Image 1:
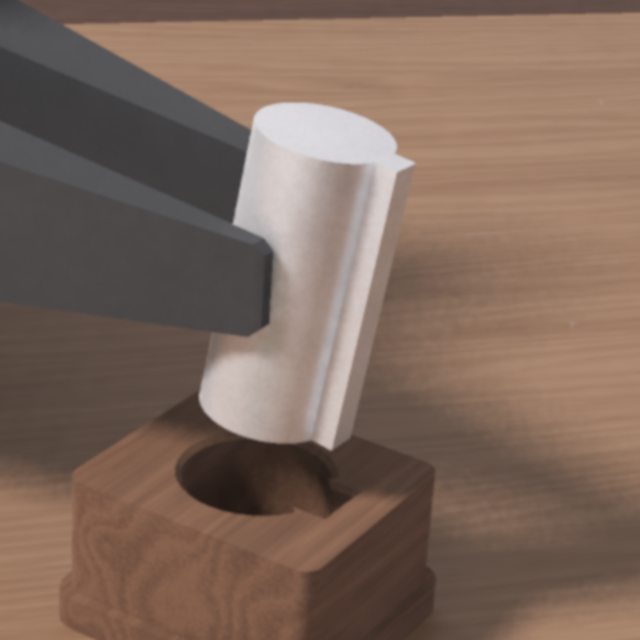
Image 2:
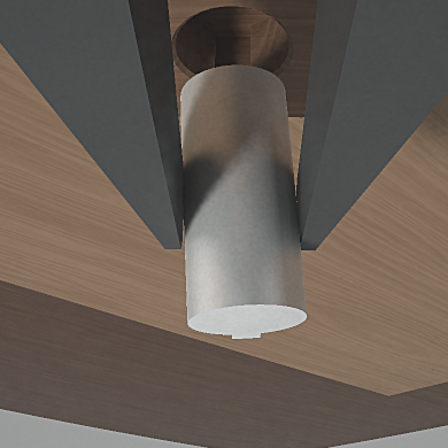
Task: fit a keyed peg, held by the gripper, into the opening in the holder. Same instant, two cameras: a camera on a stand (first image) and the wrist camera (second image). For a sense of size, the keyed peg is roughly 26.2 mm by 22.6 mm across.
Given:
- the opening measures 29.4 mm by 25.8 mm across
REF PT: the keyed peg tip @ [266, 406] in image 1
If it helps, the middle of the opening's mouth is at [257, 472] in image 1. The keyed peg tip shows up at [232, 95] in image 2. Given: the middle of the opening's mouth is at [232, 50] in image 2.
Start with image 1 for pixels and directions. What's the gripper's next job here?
Tilt the keyed peg's tail end 8 degrees left, pivoting on its tip. Then guide it straight in.
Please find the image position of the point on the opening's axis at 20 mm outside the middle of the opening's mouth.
[262, 368]
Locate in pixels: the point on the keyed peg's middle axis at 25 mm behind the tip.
[295, 275]
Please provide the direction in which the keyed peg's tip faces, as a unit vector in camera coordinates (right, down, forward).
[-0.22, 0.87, 0.45]
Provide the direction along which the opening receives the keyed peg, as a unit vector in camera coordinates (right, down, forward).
[-0.09, 0.89, 0.46]
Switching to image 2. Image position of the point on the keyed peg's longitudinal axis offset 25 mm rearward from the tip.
[239, 199]
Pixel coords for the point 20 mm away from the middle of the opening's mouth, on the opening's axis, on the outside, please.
[230, 118]
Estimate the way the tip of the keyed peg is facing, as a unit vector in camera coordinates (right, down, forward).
[-0.06, -0.97, 0.23]
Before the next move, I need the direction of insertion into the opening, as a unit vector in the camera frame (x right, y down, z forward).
[0.01, -0.94, 0.34]
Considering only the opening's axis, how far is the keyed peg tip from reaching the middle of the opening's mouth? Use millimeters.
12.9 mm
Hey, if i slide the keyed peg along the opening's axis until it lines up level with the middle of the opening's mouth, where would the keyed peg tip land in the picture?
[233, 53]
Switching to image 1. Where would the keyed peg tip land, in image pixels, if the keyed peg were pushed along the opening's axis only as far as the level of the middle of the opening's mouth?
[263, 472]
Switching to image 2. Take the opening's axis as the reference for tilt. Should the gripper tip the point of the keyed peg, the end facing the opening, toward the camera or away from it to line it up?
Away from it
